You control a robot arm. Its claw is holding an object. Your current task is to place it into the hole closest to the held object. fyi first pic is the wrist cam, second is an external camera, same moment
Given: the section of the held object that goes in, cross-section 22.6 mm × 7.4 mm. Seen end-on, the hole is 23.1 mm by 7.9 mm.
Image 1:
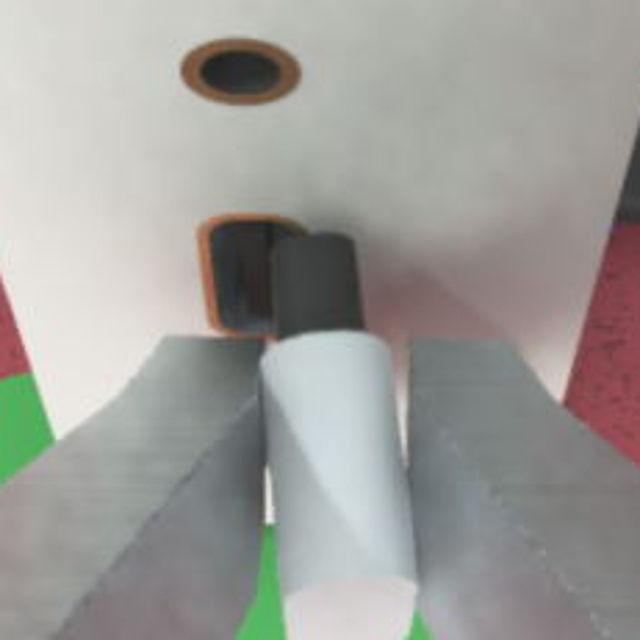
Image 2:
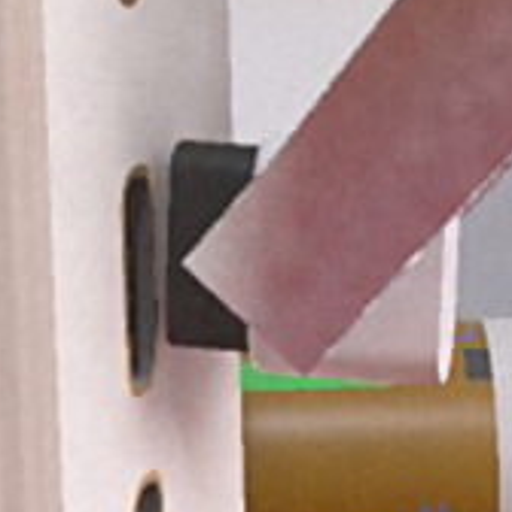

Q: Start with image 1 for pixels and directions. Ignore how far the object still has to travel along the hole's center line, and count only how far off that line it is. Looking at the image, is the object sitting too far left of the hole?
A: No

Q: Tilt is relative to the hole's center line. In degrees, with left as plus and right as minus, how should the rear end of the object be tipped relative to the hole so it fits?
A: +7°

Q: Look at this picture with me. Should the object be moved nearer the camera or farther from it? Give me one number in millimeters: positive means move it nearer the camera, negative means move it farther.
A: -3.1 mm

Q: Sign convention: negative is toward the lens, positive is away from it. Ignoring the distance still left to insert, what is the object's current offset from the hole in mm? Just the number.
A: -3.1

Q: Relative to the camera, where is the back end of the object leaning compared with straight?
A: Away from the camera

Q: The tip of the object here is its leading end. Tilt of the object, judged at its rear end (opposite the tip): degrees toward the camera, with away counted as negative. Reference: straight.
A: -3°

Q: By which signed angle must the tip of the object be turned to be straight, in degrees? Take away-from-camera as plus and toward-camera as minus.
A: +3°
